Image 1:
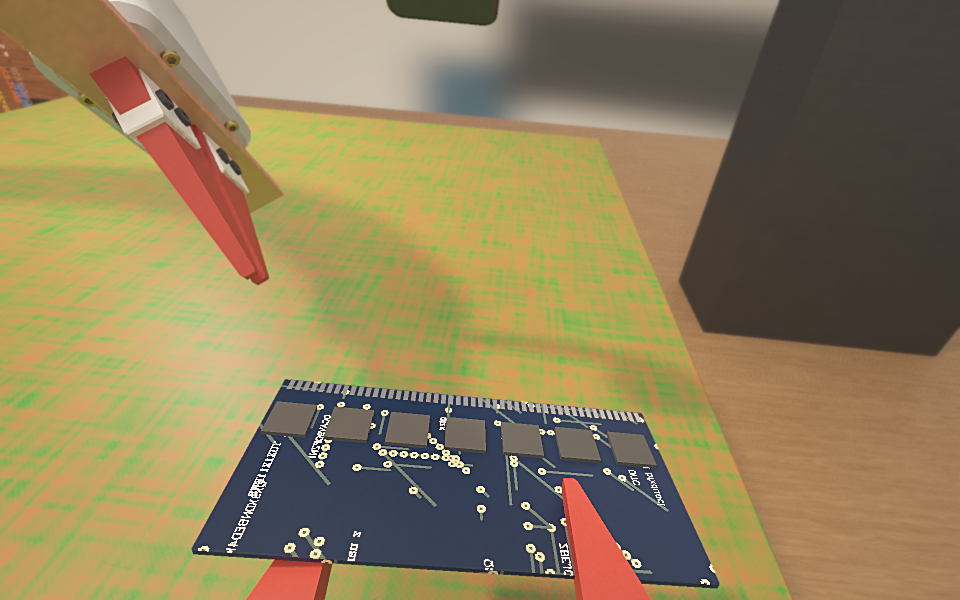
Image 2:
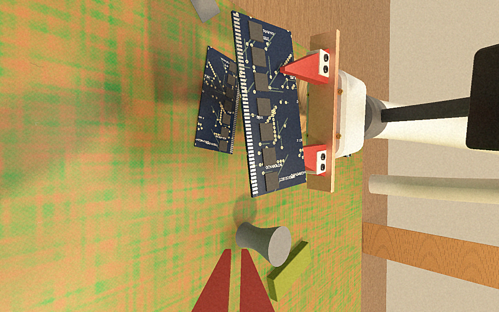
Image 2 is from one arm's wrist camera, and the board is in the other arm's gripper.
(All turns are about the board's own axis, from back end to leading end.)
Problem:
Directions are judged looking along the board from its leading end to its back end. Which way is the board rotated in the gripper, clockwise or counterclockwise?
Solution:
Counterclockwise

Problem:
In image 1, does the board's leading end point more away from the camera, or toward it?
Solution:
Away

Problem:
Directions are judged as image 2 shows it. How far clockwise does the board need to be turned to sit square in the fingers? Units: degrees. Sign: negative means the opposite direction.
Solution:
+8
